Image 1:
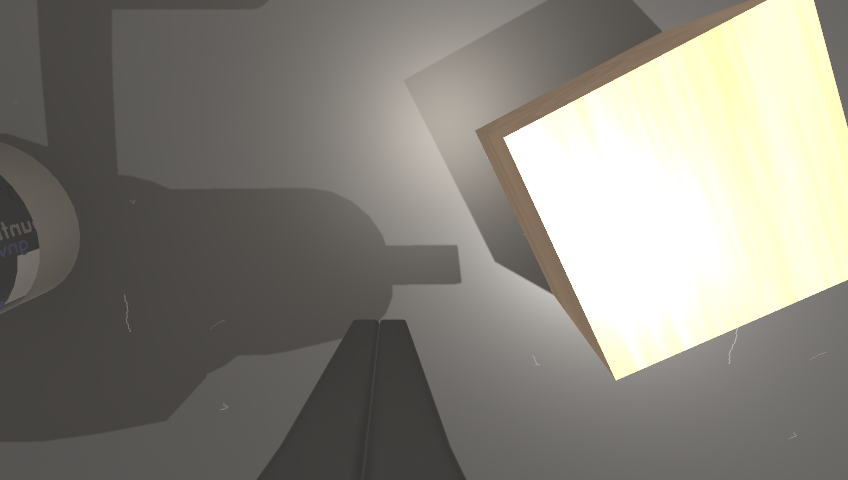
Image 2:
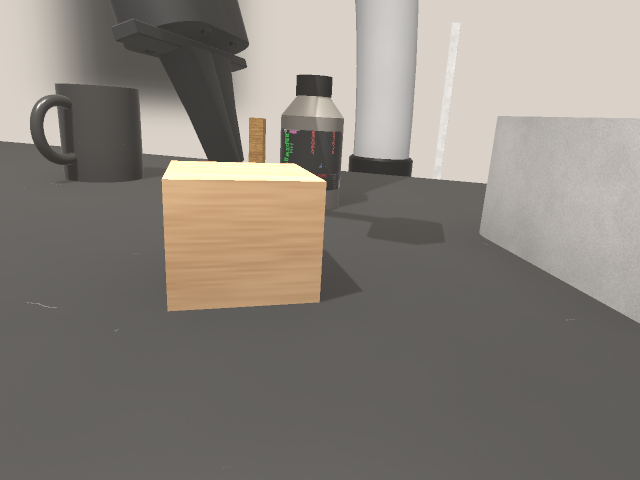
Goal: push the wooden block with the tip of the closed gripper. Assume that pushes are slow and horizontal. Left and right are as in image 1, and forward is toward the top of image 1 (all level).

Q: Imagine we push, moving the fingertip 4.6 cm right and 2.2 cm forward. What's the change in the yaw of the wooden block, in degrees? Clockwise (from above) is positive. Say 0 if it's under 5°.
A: 0

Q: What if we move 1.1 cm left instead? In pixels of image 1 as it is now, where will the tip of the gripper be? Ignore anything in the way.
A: [332, 342]
